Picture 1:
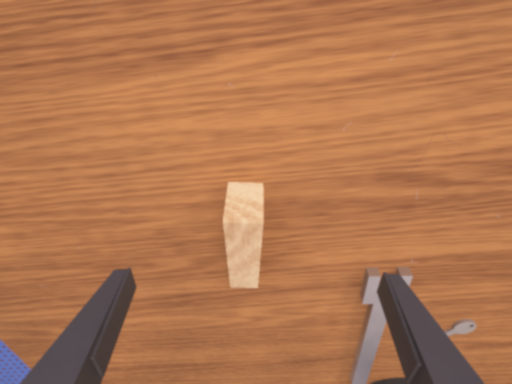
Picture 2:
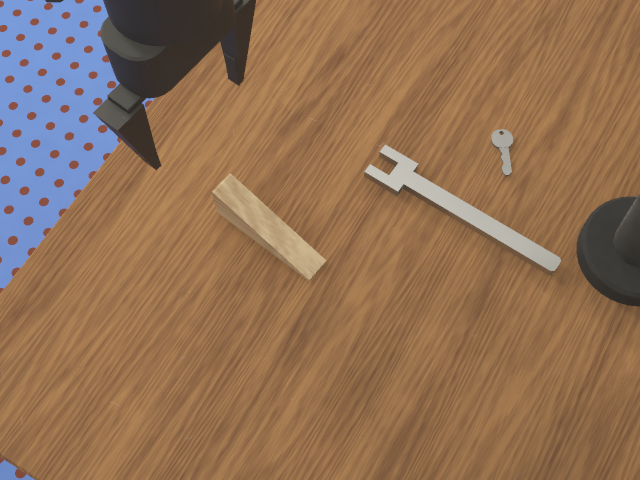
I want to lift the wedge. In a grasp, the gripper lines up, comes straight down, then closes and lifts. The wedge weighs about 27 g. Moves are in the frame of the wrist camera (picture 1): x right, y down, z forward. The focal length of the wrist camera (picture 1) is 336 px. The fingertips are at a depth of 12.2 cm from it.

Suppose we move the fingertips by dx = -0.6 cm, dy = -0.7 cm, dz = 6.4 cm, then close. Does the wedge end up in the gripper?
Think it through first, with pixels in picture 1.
Open fingertips: (165, 236) and (325, 238)
Their height above the table: 4.0 cm
Way in: clear.
Between the pads: nothing. They close 0.4 cm short of it.
Answer: No.
